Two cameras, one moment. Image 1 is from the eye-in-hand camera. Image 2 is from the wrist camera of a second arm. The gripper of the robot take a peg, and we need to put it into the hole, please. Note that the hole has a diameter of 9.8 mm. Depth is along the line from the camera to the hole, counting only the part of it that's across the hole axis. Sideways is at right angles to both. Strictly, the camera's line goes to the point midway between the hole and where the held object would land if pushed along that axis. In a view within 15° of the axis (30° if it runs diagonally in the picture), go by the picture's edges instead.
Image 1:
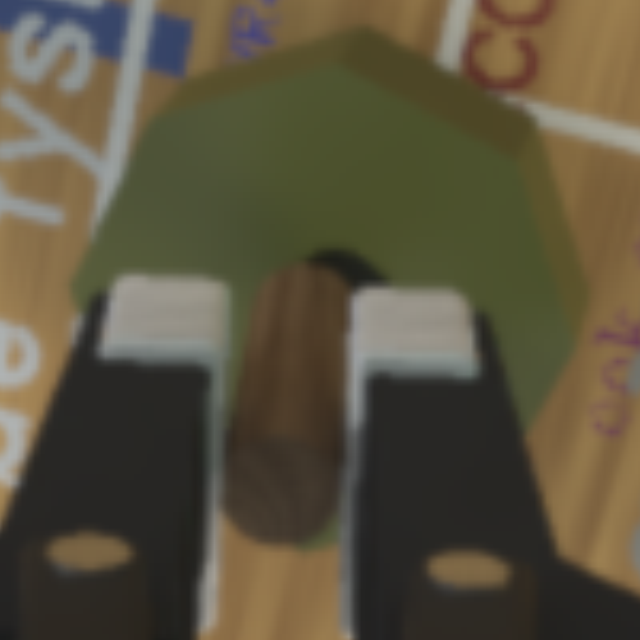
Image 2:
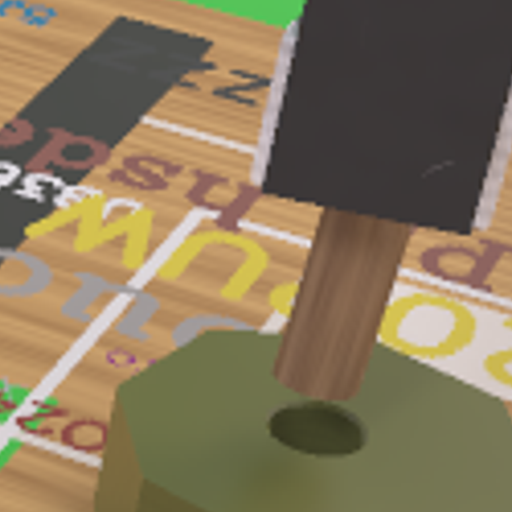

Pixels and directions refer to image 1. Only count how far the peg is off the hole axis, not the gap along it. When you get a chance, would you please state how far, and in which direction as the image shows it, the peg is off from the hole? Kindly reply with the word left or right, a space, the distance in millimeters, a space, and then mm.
left 2.0 mm
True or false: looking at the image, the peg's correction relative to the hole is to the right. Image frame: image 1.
True
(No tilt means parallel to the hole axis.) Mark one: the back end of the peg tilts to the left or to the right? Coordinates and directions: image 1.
right
